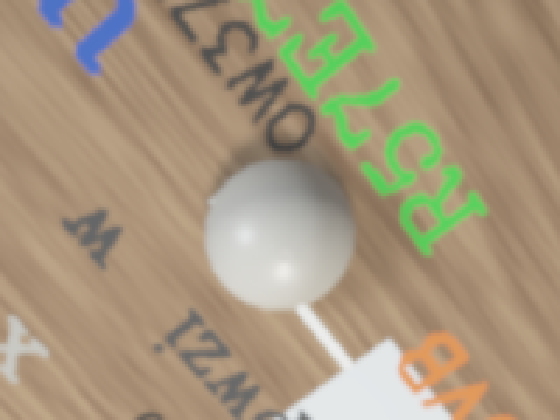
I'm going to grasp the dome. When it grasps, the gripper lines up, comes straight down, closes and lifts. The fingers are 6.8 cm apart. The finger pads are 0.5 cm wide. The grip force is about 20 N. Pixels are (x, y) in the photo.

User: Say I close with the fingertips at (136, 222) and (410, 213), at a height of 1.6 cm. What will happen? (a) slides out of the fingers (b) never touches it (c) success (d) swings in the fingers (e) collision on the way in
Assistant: a
